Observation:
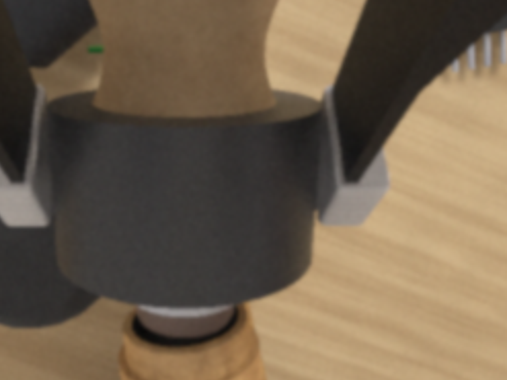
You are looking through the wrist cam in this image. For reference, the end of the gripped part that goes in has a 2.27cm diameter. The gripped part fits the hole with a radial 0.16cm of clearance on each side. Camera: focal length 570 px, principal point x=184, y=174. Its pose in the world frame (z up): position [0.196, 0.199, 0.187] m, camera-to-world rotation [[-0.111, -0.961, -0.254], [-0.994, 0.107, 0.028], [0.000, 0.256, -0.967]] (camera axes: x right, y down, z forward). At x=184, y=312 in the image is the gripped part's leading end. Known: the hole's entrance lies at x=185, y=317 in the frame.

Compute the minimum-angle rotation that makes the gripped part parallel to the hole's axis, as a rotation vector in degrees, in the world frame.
[0, 1, 6]
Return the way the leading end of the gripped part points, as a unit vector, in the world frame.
[-0.99, 0.11, -0.02]
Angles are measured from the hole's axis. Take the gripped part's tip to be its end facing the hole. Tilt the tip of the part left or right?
Right
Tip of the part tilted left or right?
Left
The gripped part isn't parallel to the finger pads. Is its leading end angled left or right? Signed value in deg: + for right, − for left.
0.1
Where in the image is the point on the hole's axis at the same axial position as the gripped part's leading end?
x=184, y=312
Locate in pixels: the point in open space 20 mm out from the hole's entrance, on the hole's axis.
x=175, y=238
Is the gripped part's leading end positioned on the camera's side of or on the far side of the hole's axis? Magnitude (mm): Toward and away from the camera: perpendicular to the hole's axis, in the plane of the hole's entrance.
0 mm
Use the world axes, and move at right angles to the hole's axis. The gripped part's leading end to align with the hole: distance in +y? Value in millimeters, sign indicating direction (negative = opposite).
0
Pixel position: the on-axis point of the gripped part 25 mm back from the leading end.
x=184, y=212
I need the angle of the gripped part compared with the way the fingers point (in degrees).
47.4
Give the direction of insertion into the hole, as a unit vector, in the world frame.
[-1.00, 0.00, 0.00]
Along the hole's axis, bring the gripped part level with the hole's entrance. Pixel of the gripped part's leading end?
x=185, y=317
